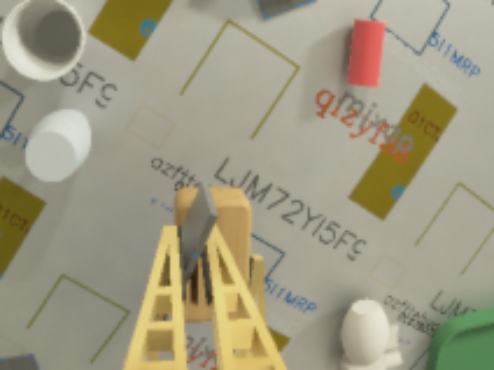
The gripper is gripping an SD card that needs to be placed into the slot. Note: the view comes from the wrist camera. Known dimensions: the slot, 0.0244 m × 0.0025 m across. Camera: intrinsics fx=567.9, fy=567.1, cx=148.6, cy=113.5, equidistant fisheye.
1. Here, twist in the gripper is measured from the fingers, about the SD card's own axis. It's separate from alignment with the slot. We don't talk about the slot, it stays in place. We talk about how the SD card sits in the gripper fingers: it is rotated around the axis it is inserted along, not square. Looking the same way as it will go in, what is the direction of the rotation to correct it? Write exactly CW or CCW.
CCW

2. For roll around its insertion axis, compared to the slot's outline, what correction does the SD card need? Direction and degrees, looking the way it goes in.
Counterclockwise 23°

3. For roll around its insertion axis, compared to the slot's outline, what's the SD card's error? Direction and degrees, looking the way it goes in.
Clockwise 23°

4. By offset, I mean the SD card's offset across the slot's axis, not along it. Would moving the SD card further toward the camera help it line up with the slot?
No

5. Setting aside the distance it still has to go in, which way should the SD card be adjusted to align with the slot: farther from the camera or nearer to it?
Farther
